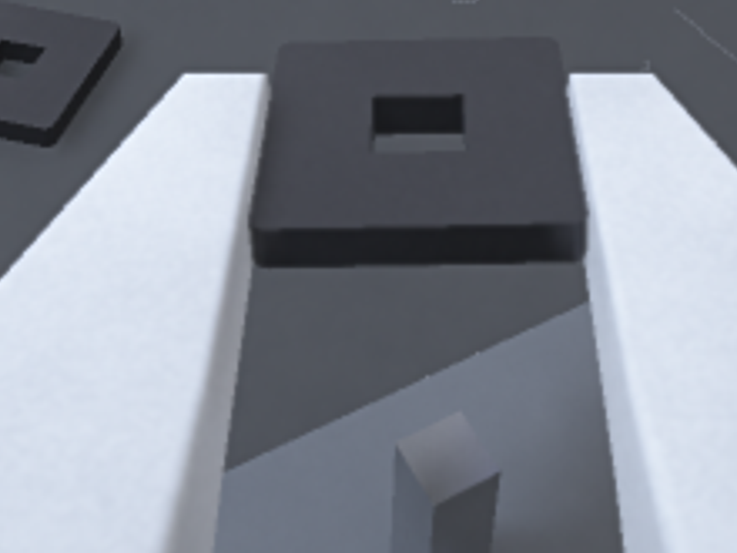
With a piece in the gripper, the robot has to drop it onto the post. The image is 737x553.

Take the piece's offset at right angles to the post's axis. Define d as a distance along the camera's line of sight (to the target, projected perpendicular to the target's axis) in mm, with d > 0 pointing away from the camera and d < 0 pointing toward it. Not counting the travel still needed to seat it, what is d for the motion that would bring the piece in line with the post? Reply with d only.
-8.0

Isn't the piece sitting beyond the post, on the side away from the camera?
Yes

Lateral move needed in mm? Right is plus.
5.1 mm

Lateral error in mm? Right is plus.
-5.1 mm

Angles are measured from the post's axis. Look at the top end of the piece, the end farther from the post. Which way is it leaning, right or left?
Left

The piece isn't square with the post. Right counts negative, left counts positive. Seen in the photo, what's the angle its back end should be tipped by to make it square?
-4°

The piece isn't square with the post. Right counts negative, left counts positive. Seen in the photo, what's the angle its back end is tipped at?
4°

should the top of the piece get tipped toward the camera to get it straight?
yes

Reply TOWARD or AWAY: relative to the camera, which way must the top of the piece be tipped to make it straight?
TOWARD

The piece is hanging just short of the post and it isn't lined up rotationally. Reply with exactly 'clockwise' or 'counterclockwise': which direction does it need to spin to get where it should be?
counterclockwise
